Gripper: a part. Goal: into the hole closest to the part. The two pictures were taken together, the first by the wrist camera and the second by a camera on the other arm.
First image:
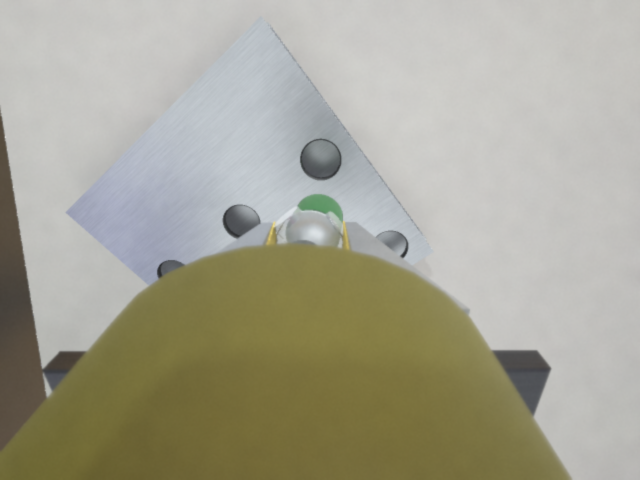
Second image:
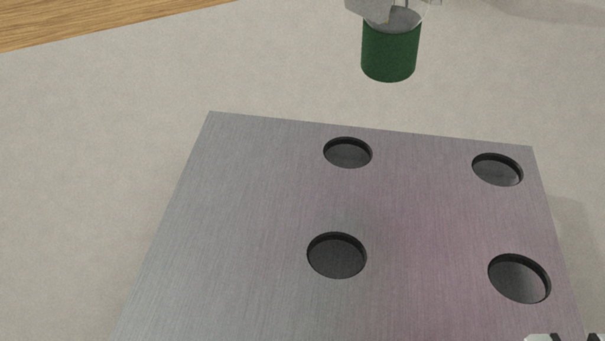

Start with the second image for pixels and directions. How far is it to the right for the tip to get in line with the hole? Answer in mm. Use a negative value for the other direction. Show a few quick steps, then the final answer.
Tip at [387, 67], hole at [347, 152]
Gap along the axis ≈ 58.1 mm
Pushed straight in, it lands at [371, 165]
Its miss has a component of 25.4 px to the right
Scale that way ≈ 1.94 px/mm
Offset = 25.4 / 1.94 = 13.1 mm
So: -13.1

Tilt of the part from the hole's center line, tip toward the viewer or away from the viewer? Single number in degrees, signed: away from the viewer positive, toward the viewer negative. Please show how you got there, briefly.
If it were straight, the part would be seen about 59° from end-on
It's seen about 55° from end-on
Its back end leans 59 - 55 = 4° toward the viewer, so its tip points away from the viewer
So: 4

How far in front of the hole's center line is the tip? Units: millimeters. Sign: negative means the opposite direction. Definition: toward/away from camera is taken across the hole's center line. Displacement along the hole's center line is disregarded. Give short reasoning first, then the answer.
The second image: tip at [387, 67], hole at [347, 152]
The first image: tip at [319, 216], hole at [320, 160]
Let g be the gap along the axis, d the offset away from the second image's camera, and s the offset to the right in the second image
s ≈ 13.1 mm
In the second image it looks 39.0 mm out along the axis: 0.77 g + 0.64 d - 0.02 s = 39.0
In the first image it looks 27.0 mm out along the axis: 0.21 g - 0.69 d + 0.7 s = 27.0
Solving: g = 57.8 mm, d = -8.2 mm
So: 8.2

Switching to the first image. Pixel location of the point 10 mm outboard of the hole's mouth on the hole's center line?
[320, 163]

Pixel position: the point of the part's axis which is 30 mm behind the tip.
[310, 241]

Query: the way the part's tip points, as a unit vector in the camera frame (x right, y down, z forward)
[0.12, -0.41, 0.90]

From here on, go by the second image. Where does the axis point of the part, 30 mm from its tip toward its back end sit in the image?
[393, 4]

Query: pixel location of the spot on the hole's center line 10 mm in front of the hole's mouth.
[349, 137]

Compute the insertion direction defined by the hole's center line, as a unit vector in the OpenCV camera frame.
[-0.04, 0.74, 0.67]

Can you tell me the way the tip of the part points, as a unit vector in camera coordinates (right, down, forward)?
[0.03, 0.70, 0.71]

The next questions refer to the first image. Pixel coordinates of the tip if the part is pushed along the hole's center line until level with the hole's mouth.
[322, 184]

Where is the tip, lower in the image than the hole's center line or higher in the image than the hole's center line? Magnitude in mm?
Lower, 15.5 mm

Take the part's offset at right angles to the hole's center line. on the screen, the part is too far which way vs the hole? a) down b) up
a
